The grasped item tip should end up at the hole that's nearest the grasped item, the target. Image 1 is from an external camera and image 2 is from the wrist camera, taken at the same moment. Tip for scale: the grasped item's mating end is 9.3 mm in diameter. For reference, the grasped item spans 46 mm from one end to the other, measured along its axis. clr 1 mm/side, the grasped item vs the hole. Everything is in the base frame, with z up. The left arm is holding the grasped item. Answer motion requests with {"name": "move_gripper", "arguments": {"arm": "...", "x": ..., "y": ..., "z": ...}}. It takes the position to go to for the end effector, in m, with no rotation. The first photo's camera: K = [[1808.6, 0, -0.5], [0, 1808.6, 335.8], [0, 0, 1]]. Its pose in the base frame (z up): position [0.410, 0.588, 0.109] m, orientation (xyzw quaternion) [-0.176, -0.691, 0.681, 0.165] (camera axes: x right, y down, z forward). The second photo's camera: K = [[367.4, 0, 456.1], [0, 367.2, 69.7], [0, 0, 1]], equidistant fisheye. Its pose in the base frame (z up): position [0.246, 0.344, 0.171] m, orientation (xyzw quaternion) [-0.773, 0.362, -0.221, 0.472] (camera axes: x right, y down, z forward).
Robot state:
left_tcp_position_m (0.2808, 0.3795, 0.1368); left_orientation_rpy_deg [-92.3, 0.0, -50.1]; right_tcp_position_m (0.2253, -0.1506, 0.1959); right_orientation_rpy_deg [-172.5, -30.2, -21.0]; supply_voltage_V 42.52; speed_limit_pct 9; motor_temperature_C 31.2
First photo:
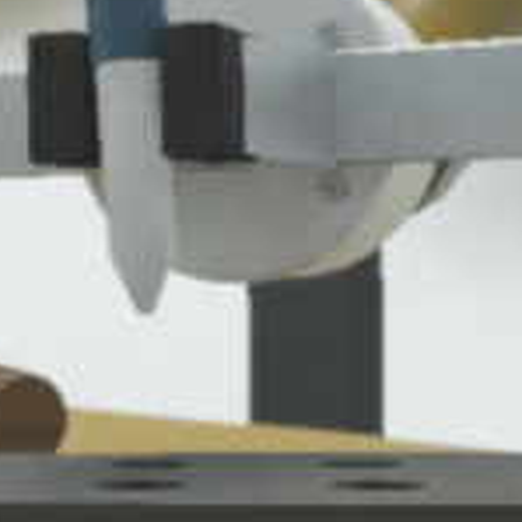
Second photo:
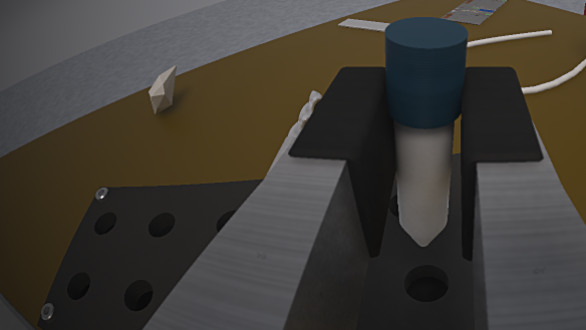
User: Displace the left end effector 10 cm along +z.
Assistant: {"name": "move_gripper", "arguments": {"arm": "left", "x": 0.2808, "y": 0.3795, "z": 0.2368}}
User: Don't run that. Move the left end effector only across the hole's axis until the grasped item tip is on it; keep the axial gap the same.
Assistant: {"name": "move_gripper", "arguments": {"arm": "left", "x": 0.2816, "y": 0.3809, "z": 0.1368}}
